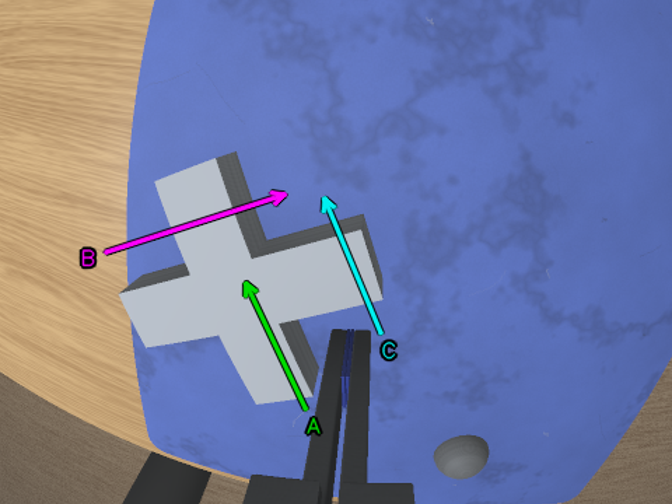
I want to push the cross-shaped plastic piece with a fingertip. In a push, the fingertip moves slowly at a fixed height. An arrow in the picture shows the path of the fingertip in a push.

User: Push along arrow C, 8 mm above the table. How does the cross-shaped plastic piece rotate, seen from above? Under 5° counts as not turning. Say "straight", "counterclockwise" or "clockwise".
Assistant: counterclockwise
